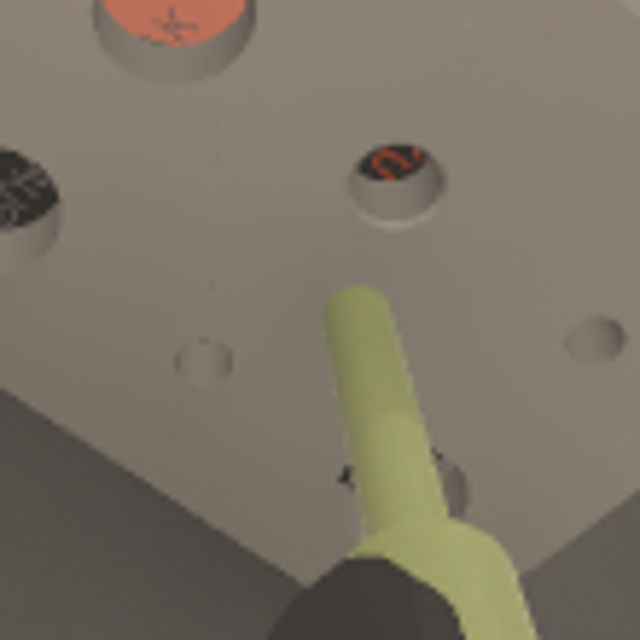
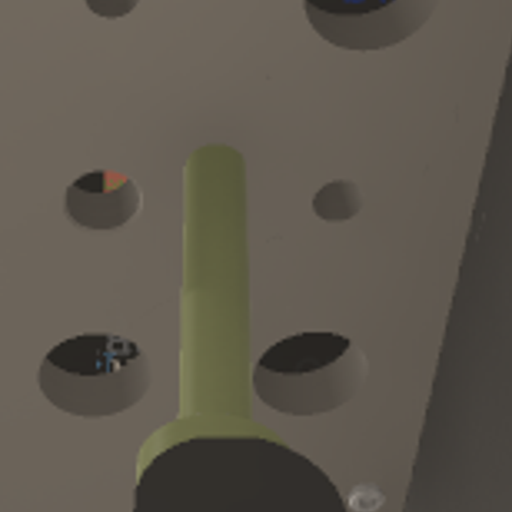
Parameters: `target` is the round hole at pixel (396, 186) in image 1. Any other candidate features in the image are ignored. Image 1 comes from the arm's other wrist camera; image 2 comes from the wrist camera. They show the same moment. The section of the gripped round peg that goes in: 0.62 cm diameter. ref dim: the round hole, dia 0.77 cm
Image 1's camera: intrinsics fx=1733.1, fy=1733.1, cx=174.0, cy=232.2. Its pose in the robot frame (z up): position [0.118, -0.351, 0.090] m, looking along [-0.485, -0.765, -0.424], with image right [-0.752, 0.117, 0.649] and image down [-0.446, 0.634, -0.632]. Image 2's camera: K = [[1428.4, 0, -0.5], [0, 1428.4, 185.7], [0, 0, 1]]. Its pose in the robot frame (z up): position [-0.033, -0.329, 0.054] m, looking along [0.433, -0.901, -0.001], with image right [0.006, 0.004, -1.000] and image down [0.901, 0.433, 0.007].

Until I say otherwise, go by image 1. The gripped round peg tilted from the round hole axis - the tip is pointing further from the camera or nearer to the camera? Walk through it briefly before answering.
If it were straight, the gripped round peg would be seen about 36° from end-on
It's seen about 29° from end-on
Its back end leans 36 - 29 = 7° nearer to the camera, so its tip points further from the camera
Answer: Further
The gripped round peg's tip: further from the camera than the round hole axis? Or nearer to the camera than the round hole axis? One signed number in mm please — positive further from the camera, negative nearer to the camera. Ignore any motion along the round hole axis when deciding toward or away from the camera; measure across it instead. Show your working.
Image 1: tip at [356, 317], round hole at [396, 186]
Image 2: tip at [215, 168], round hole at [103, 202]
Let g be the gap along the axis, d the offset away from image 1's camera, and s the offset to the right in image 1
s ≈ -5.1 mm
In image 1 it looks 10.7 mm out along the axis: 0.53 g + 0.85 d + 0.03 s = 10.7
In image 2 it looks -2.3 mm out along the axis: 0.6 g - 0.56 d - 0.58 s = -2.3
Solving: g = 2.0 mm, d = 11.5 mm
Answer: 11.5
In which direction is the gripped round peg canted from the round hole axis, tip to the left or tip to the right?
Left
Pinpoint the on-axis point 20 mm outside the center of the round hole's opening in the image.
[421, 326]
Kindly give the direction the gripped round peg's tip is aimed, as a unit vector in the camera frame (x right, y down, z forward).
[-0.02, -0.43, 0.90]
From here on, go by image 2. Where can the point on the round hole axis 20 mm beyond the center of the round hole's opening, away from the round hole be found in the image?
[116, 328]
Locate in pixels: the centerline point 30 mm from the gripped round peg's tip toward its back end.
[215, 383]
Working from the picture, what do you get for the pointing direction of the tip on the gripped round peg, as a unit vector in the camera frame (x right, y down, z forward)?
[0.12, -0.62, 0.77]
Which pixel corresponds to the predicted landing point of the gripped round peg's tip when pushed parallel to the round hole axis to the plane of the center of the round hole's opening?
[213, 157]
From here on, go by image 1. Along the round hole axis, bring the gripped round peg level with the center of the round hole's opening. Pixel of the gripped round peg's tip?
[354, 304]
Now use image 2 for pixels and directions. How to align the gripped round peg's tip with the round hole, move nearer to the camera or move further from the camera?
Further
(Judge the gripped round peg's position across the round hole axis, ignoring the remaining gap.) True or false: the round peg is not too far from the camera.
True
